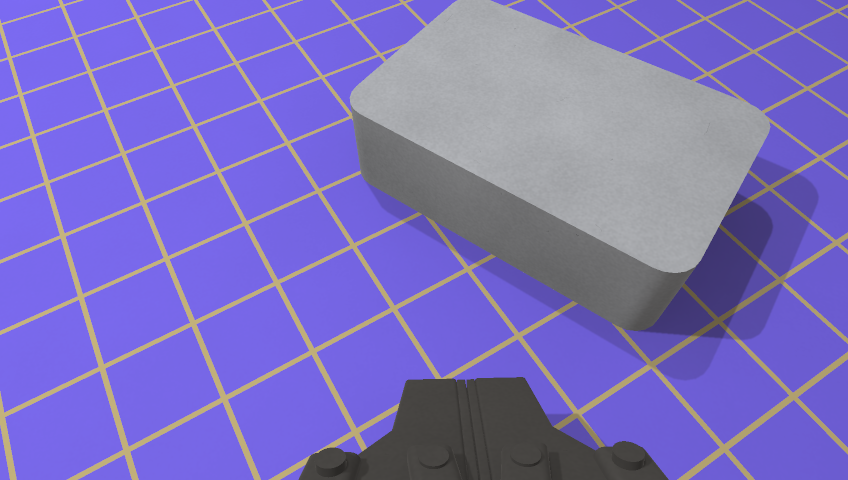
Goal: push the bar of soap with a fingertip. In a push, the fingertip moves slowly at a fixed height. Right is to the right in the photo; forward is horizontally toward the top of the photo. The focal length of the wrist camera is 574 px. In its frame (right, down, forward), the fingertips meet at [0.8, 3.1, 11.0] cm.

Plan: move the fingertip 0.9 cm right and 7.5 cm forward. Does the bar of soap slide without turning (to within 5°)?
No
